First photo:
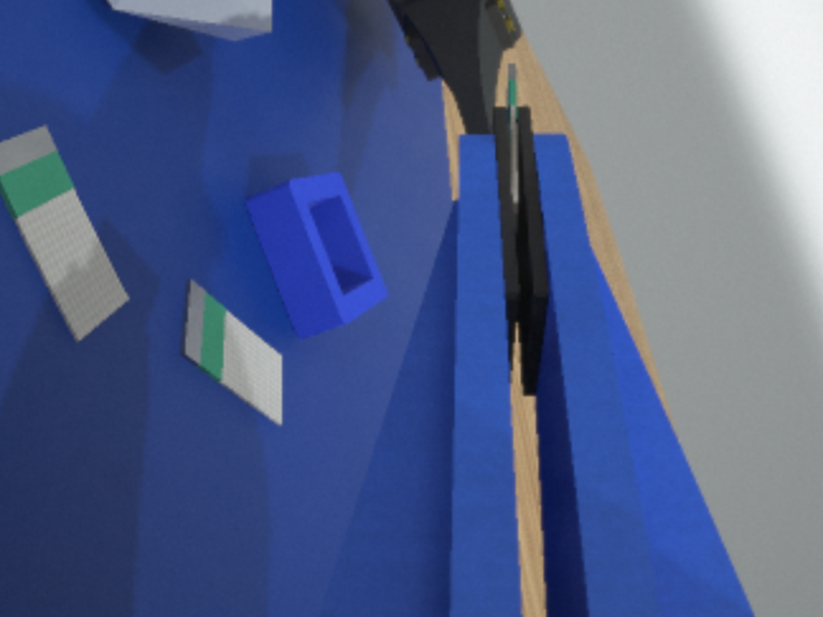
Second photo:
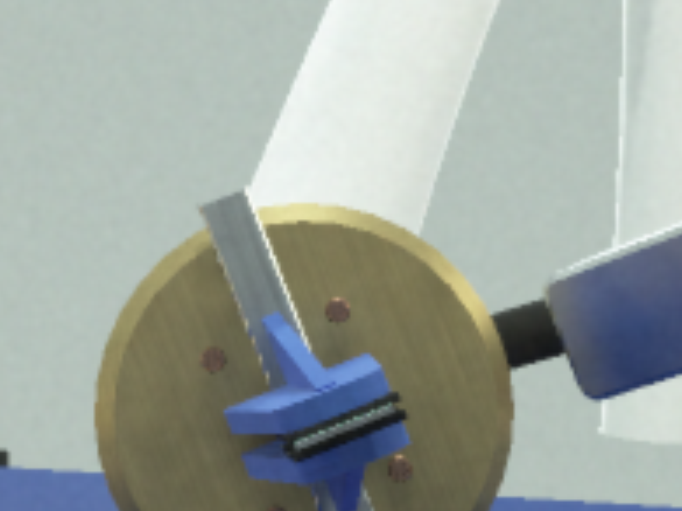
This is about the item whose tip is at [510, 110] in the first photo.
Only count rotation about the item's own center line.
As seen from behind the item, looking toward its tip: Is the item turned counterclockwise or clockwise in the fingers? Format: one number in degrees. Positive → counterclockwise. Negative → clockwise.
0
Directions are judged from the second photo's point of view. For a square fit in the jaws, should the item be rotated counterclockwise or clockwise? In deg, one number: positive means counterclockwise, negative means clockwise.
0
